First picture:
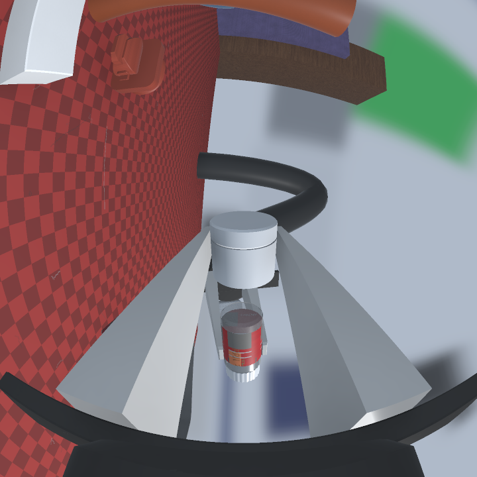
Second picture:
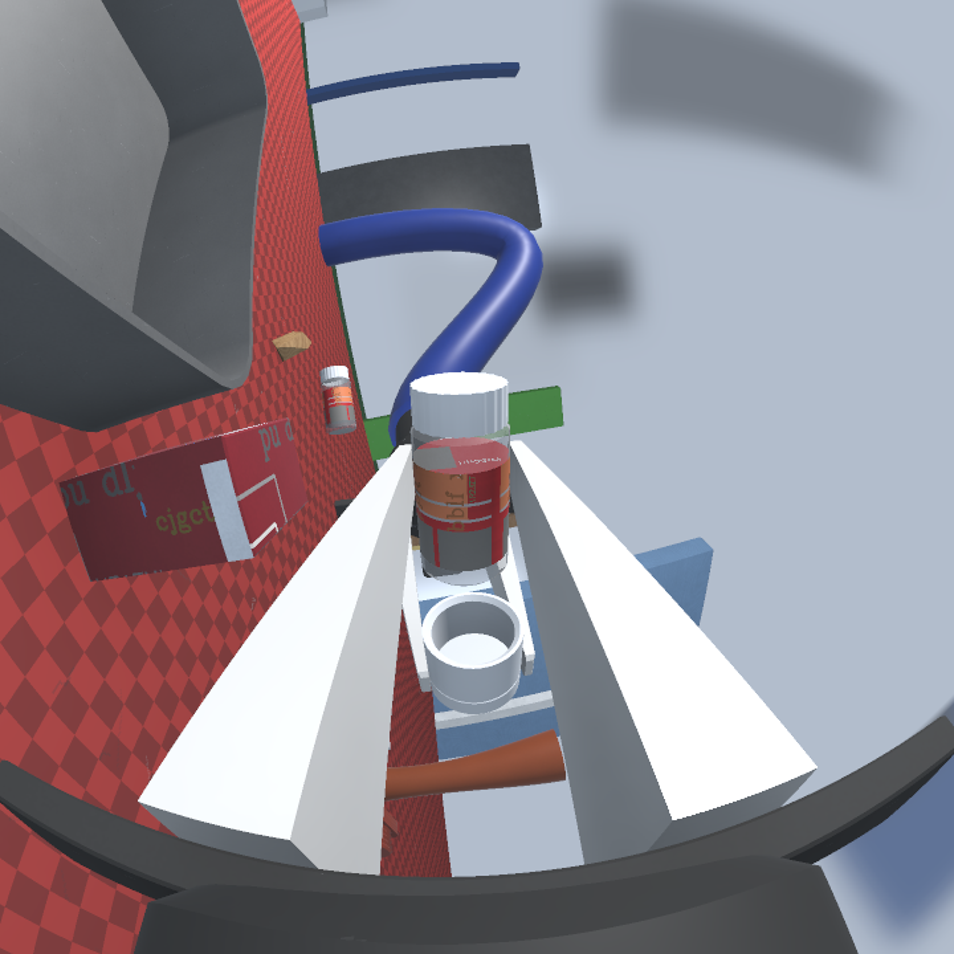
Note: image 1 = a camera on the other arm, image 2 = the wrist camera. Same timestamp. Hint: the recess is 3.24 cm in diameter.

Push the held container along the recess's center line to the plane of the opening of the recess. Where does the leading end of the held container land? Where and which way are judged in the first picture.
(241, 275)
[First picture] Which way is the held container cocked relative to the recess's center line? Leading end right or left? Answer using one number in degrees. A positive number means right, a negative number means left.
-1
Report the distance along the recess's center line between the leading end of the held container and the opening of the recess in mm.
30 mm
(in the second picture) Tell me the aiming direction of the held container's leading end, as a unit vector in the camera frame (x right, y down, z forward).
[0.01, 0.90, 0.43]
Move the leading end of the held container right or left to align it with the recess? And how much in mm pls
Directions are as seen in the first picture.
Right, 1 mm
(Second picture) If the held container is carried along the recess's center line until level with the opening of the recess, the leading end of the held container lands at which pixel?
(467, 619)
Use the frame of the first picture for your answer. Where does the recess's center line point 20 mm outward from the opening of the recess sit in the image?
(243, 296)
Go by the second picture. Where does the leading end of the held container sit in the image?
(464, 562)
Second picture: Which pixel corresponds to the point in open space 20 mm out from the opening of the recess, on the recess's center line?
(471, 591)
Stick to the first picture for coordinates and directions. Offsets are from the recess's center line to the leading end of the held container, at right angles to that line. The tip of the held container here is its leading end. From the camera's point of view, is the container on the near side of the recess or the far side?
The near side.
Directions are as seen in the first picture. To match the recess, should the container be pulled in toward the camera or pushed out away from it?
Pushed out
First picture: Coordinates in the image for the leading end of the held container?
(241, 311)
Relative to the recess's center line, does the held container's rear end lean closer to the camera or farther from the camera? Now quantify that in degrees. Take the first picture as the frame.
Closer, 5 degrees
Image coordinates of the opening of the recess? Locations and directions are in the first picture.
(243, 271)
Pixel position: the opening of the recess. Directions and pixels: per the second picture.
(473, 627)
